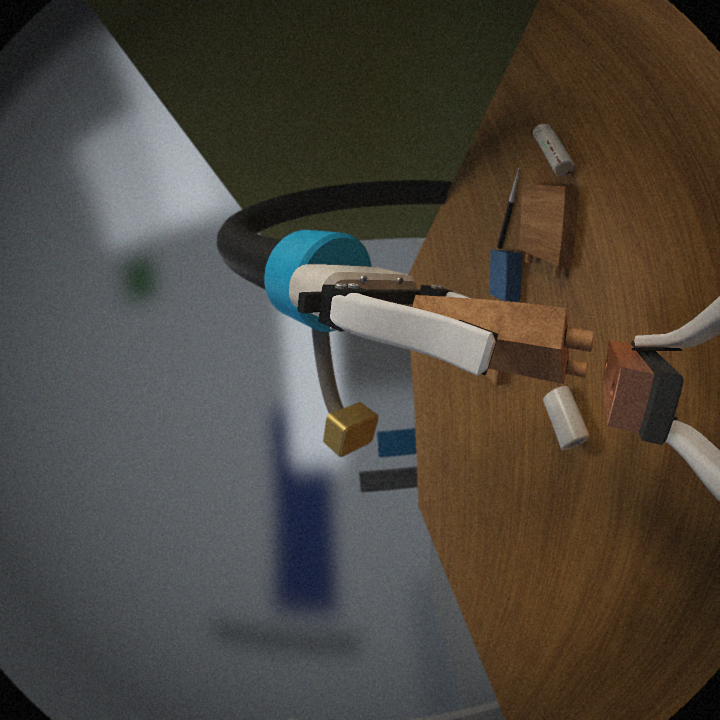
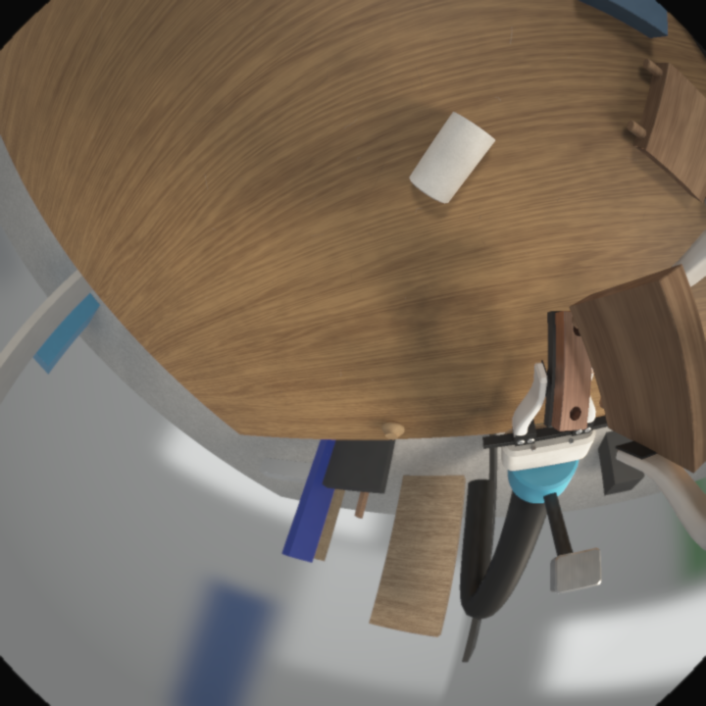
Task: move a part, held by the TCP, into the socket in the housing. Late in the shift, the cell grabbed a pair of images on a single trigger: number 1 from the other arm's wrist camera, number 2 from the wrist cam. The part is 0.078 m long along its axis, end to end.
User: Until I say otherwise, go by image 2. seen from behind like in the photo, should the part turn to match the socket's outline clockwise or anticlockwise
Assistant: clockwise

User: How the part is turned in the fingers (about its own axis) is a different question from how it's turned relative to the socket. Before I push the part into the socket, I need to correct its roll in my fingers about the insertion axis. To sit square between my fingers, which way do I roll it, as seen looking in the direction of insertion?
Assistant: Clockwise

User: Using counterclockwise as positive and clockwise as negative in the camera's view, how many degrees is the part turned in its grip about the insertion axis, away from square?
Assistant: +25°

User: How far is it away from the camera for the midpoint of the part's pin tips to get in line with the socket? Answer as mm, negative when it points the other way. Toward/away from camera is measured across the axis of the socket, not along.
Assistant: -2.6

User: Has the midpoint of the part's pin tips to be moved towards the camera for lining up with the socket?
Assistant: Yes
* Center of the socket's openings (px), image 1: (609, 373)
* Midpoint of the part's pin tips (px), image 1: (589, 358)
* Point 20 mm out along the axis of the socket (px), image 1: (567, 364)
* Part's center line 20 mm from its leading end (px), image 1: (548, 351)
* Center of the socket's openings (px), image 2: (578, 371)
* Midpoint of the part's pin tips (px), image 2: (592, 361)
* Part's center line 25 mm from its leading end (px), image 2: (617, 364)
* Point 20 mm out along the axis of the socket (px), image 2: (596, 375)
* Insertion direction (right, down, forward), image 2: [0.26, -0.02, 0.97]
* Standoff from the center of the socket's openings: 10.2 mm
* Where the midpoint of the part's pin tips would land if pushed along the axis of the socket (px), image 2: (583, 361)
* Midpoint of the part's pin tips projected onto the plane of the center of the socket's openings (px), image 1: (610, 362)
